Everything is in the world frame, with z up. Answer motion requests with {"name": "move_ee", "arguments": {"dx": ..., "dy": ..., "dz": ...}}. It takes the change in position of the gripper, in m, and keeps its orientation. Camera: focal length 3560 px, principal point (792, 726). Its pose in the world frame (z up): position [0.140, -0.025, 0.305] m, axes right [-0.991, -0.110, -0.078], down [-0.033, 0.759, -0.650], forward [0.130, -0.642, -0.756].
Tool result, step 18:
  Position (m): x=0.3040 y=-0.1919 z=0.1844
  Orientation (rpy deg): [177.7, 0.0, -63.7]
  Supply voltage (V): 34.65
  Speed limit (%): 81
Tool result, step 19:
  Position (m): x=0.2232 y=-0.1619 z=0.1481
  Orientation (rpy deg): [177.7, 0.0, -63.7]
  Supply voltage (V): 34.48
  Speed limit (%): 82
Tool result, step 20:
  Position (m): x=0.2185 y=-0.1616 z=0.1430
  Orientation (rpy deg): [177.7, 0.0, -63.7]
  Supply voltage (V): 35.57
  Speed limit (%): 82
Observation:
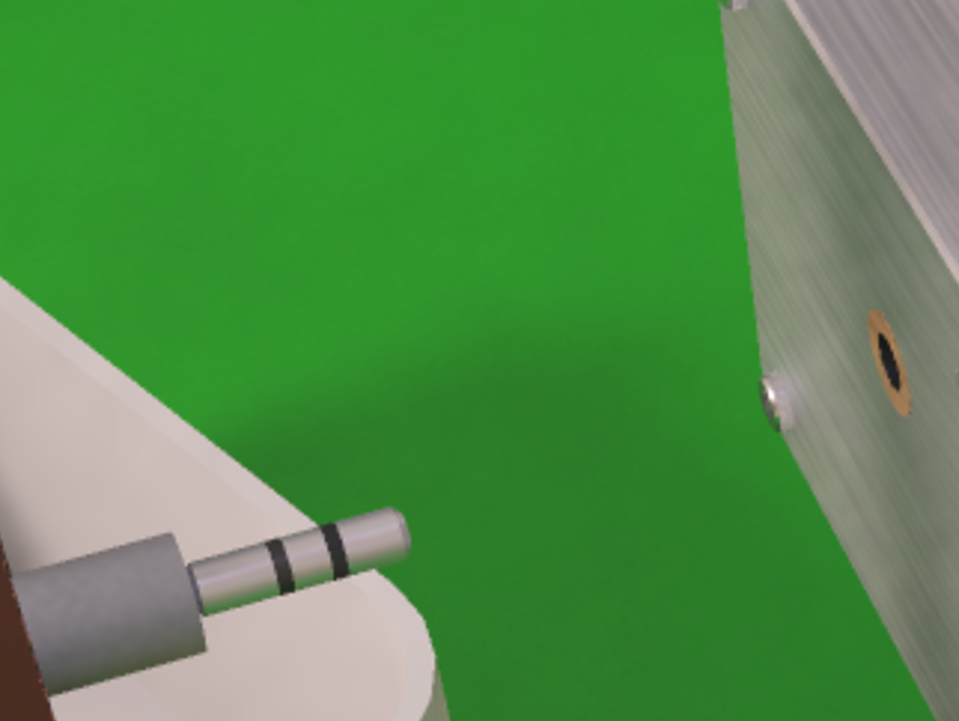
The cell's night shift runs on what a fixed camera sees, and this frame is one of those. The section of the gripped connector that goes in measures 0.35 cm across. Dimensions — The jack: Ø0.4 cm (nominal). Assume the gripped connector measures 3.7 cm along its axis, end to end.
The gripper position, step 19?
x=0.2232 y=-0.1619 z=0.1481
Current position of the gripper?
x=0.2185 y=-0.1616 z=0.1430
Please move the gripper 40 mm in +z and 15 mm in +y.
{"name": "move_ee", "arguments": {"dx": 0.0000, "dy": 0.0150, "dz": 0.0400}}
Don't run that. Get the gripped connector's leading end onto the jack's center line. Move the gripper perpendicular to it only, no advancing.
{"name": "move_ee", "arguments": {"dx": 0.0008, "dy": -0.0015, "dz": -0.0004}}
